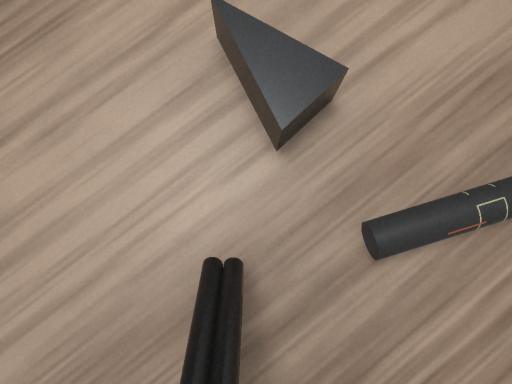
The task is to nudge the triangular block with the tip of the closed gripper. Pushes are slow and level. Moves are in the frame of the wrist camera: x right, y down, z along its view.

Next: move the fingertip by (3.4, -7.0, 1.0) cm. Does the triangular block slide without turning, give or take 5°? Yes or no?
No

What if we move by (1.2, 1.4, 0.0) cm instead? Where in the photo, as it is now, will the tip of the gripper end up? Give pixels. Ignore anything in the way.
(256, 318)

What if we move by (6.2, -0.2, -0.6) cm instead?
(399, 278)

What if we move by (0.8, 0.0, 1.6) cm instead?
(245, 271)

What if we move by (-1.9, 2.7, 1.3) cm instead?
(177, 340)
